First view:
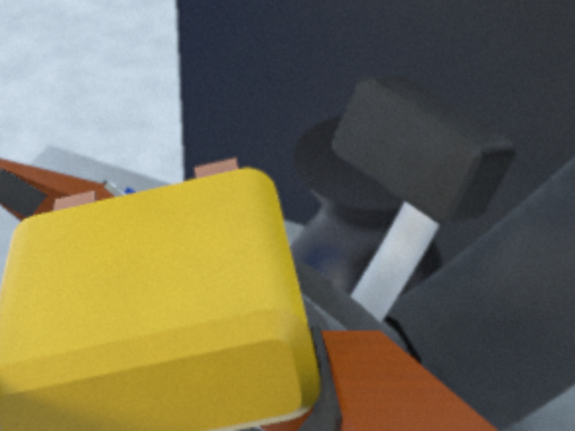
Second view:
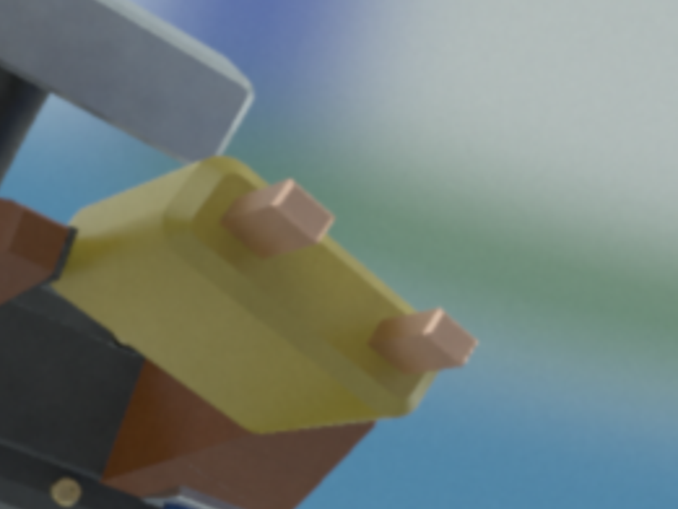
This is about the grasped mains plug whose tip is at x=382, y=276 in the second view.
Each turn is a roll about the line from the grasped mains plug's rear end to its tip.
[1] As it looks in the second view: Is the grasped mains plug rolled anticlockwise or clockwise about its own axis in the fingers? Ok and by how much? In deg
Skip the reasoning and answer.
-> Clockwise, 14°

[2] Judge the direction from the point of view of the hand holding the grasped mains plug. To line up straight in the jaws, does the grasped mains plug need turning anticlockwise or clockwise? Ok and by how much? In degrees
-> Clockwise, 14°

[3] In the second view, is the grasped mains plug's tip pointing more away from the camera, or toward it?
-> Toward

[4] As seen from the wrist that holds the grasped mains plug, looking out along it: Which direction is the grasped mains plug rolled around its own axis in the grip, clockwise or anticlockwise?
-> Anticlockwise

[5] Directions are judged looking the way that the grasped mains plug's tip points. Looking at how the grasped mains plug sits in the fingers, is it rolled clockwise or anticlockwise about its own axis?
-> Anticlockwise
